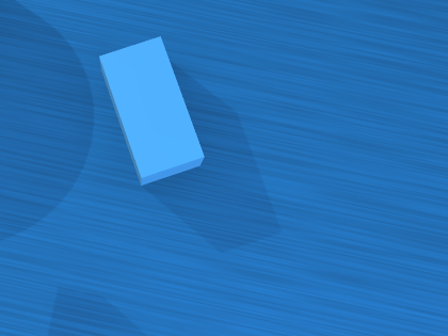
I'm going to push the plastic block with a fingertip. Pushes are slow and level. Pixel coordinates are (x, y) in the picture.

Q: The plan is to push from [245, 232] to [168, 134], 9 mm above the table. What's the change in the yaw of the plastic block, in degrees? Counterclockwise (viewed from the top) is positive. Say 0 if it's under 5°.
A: 0
